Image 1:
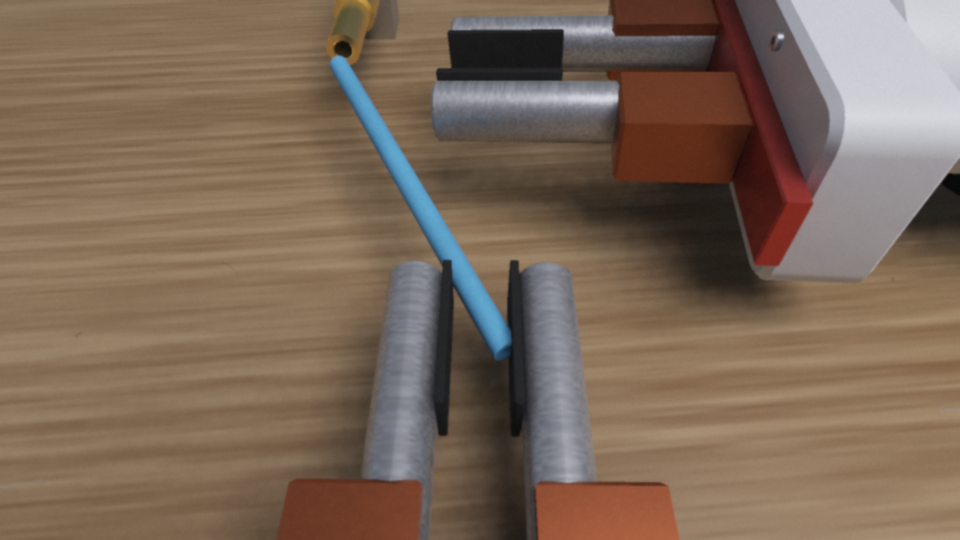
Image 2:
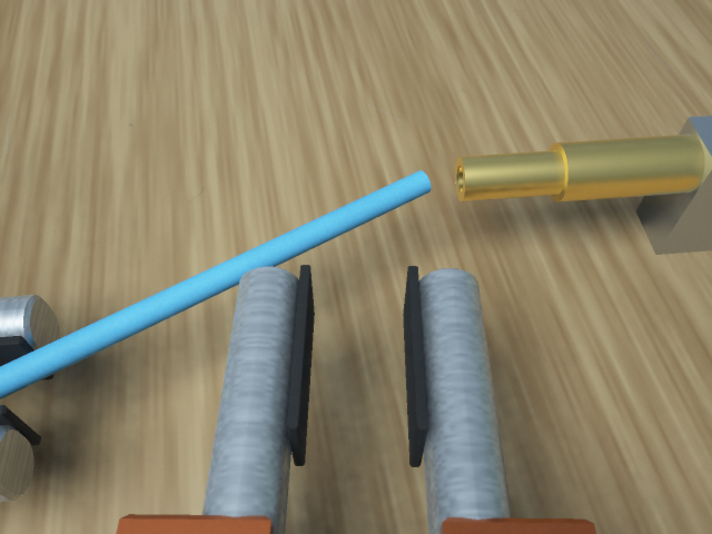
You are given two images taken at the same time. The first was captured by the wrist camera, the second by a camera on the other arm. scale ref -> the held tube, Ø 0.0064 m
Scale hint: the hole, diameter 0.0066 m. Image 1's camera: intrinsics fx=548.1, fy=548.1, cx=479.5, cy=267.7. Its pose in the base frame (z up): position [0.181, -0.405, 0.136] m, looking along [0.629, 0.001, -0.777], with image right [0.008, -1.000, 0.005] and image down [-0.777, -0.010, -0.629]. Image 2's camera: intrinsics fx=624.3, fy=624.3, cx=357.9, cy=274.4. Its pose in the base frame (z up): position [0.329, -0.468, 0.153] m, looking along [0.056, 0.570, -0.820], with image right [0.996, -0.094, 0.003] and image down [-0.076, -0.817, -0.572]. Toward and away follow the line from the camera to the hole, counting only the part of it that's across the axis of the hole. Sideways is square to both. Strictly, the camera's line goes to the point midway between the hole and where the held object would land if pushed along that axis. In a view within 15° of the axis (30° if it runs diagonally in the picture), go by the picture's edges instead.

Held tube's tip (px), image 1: [338, 64]
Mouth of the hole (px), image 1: [343, 50]
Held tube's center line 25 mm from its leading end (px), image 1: [360, 102]
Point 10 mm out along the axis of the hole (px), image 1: [338, 65]
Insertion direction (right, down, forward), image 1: [0.01, -0.78, 0.63]
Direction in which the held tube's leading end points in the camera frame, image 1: [-0.44, -0.71, 0.56]
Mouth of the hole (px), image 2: [459, 179]
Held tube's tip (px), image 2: [424, 181]
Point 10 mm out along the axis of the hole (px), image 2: [423, 181]
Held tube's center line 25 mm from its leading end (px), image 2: [344, 219]
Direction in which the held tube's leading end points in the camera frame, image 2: [0.85, -0.43, 0.30]
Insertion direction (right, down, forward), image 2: [1.00, -0.08, 0.06]
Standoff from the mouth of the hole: 9.8 mm
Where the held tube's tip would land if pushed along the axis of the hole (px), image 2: [459, 179]
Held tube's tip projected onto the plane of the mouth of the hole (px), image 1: [343, 50]
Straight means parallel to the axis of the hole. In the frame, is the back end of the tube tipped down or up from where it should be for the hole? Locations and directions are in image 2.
down
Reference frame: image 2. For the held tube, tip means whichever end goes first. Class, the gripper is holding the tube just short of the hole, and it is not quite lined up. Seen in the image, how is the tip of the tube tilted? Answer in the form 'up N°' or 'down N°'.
up 19°
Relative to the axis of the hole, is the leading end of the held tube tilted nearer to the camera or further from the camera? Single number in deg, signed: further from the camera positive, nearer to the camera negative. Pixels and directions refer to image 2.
18
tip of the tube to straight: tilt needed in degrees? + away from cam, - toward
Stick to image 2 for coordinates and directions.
-18°
